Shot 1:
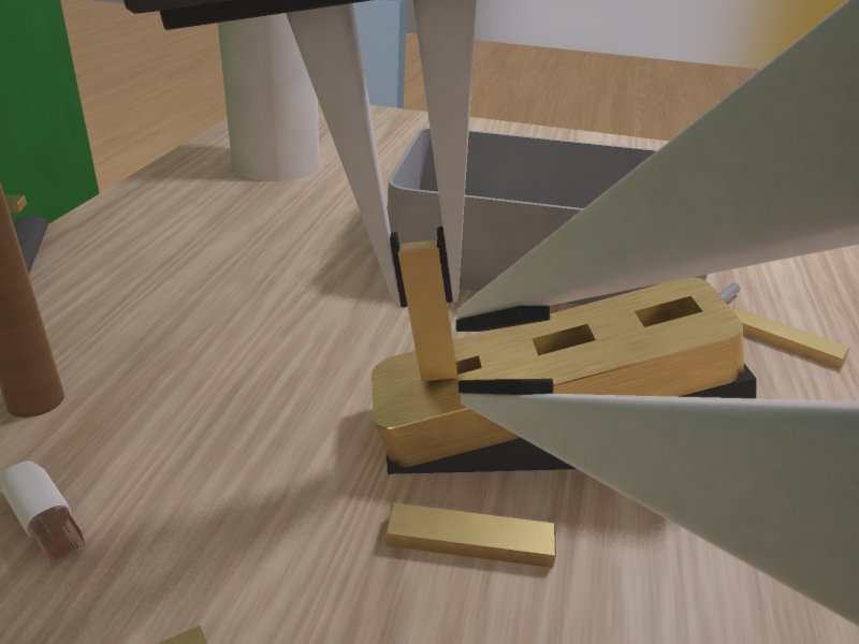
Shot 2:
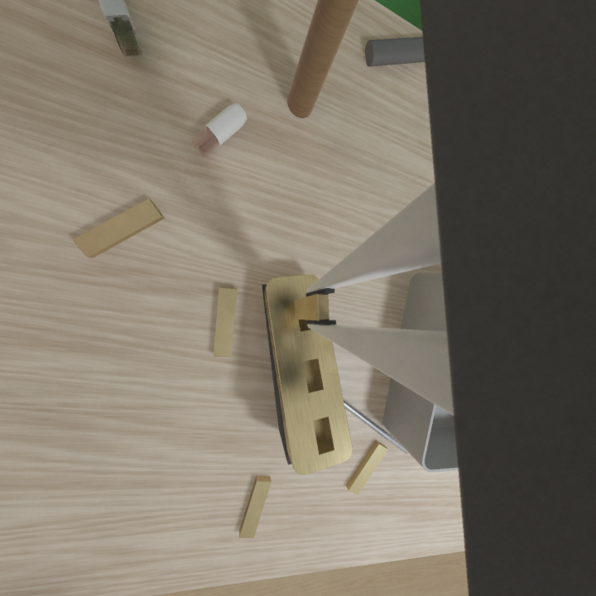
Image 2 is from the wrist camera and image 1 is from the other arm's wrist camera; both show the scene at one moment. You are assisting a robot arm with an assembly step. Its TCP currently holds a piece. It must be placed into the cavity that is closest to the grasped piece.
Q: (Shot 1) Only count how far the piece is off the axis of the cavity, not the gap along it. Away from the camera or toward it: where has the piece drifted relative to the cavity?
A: Toward it
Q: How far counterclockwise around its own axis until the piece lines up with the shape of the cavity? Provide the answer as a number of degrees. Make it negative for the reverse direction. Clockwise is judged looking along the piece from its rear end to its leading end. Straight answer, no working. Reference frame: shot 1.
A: 6
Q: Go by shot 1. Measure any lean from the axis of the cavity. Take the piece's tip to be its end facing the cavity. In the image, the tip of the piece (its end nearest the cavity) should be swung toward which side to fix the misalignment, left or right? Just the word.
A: right
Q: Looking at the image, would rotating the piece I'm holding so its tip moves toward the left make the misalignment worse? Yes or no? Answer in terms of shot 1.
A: Yes
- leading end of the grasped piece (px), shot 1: (439, 375)
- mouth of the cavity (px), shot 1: (460, 367)
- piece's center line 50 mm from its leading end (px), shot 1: (421, 266)
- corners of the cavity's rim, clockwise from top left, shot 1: (439, 366), (478, 355), (482, 368), (441, 378)
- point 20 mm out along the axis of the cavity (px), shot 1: (448, 327)
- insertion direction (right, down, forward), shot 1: [0.26, 0.80, 0.54]
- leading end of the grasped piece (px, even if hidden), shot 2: (298, 309)
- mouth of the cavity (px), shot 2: (303, 320)
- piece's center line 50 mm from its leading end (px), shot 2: (318, 307)
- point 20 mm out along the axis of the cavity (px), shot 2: (310, 317)
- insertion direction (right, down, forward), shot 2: [-0.21, 0.20, 0.96]
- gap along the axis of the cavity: 1.0 mm
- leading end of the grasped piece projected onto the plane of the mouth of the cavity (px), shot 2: (298, 309)
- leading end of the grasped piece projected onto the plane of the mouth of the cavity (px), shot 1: (440, 377)
